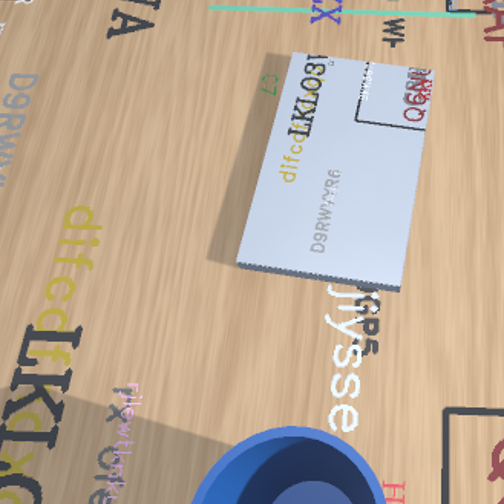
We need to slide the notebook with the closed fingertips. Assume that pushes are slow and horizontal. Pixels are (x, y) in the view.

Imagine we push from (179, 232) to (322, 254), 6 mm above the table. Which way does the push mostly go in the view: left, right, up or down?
right

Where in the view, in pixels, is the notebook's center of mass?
(342, 164)

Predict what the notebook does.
It slides, and turns counterclockwise by about 25° (seen from above).
